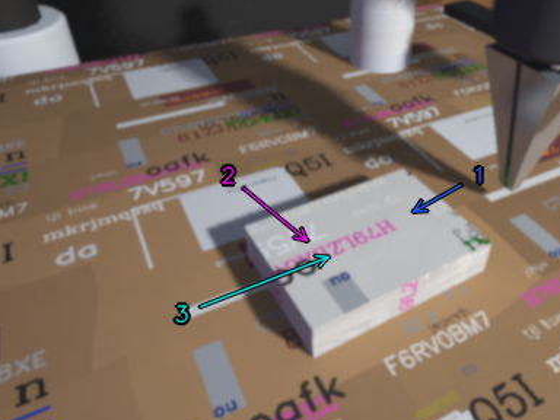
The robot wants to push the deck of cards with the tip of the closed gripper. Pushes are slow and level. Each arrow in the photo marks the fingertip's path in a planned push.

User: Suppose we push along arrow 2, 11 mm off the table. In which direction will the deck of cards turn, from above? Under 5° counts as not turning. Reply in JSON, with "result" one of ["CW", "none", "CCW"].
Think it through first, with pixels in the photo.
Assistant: The push goes from [243, 188] to [306, 240].
In the photo, it goes mostly right.
The center of mass is at [365, 248].
The push's line passes below the center of mass.
Pushing right, below the center of mass, turns it counterclockwise.
Answer: {"result": "CCW"}
